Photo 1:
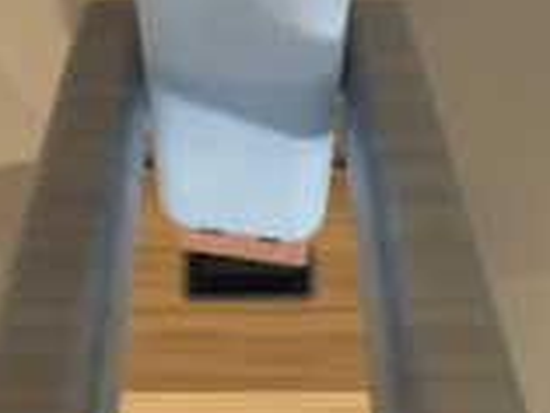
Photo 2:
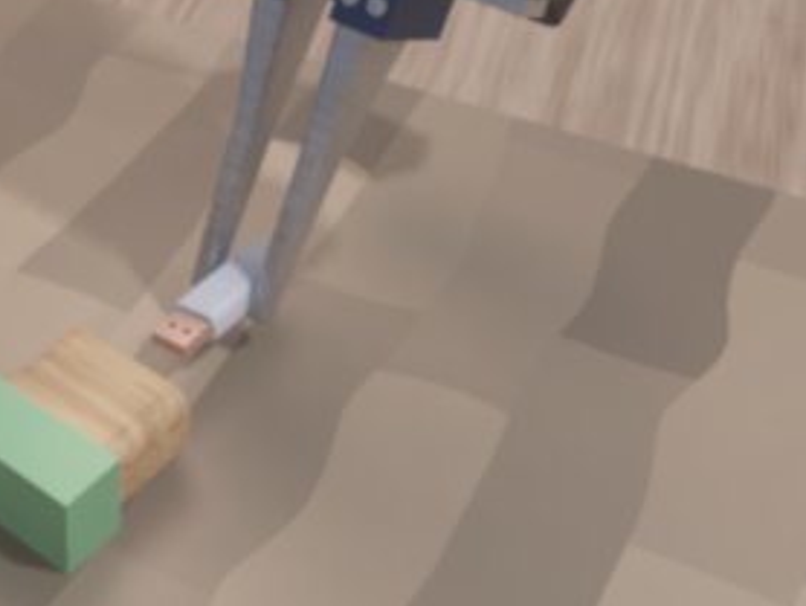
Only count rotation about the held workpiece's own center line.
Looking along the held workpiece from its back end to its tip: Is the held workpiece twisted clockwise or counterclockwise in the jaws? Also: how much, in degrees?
clockwise, 9°
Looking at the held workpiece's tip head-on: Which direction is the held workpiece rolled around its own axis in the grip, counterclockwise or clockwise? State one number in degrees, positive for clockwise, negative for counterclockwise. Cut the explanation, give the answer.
-9
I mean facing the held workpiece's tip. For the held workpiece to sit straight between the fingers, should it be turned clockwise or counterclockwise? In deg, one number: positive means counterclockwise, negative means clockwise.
-9
